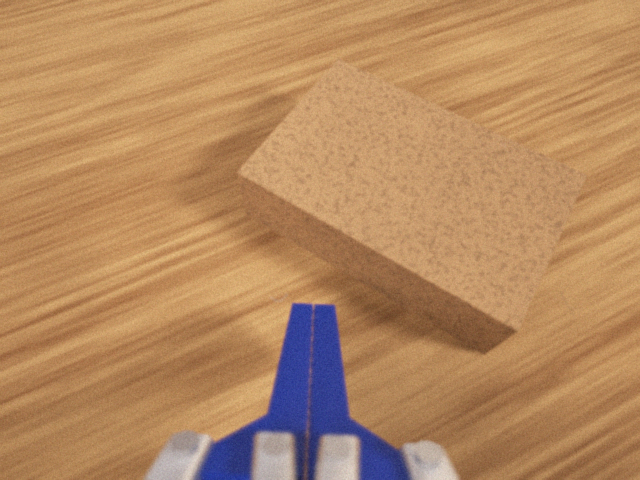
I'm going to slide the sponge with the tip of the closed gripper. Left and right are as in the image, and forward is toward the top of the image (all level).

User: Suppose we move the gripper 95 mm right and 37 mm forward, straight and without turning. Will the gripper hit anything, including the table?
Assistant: Yes.
